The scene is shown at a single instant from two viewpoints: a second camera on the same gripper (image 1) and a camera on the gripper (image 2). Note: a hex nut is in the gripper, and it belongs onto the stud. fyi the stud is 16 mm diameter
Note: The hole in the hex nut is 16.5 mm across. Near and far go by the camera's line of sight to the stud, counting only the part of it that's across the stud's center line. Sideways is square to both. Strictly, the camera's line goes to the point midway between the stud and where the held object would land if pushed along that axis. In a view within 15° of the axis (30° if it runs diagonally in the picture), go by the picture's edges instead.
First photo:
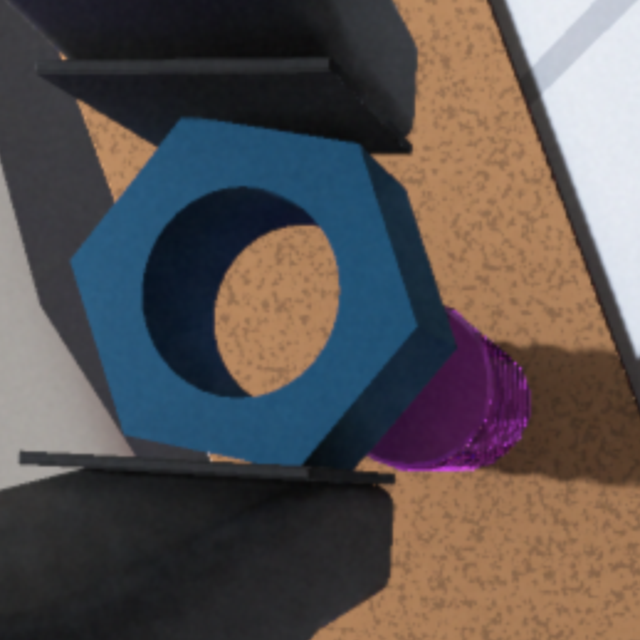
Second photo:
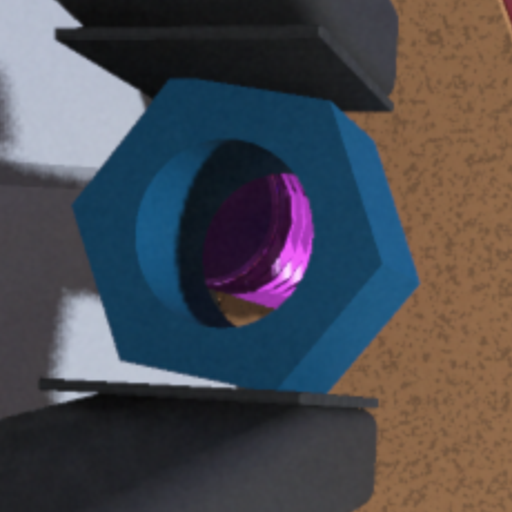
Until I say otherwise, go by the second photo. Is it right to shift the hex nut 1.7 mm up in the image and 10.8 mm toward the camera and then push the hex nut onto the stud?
Not yet. That move goes the wrong way. Tilt the hex nut's tail end 5° away from the camera, pivoting on its leading end. Shift the hex nut 1.7 mm up in the image and 10.8 mm away from the camera. Then push it straight on.
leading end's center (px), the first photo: (300, 318)
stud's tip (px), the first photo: (408, 383)
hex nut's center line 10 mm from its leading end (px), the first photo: (257, 300)
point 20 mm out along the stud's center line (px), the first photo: (357, 365)
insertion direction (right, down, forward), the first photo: [0.10, -0.05, 0.99]
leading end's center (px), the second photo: (280, 257)
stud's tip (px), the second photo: (208, 209)
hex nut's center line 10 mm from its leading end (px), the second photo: (239, 240)
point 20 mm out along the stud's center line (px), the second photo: (90, 158)
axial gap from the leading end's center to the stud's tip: 2.3 mm
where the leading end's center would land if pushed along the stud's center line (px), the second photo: (290, 261)
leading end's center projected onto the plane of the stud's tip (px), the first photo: (307, 321)

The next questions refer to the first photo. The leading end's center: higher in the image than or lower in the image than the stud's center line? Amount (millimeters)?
higher, 5.7 mm

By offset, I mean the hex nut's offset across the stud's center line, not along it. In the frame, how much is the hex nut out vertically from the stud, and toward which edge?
5.7 mm, toward the top edge
